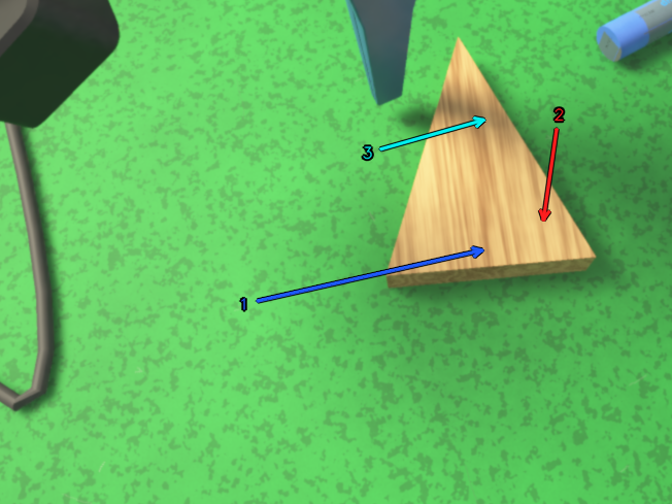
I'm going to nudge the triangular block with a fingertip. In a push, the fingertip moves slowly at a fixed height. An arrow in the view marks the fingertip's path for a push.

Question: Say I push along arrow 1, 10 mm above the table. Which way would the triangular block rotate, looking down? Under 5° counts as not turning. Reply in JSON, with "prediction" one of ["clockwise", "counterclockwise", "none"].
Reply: {"prediction": "counterclockwise"}
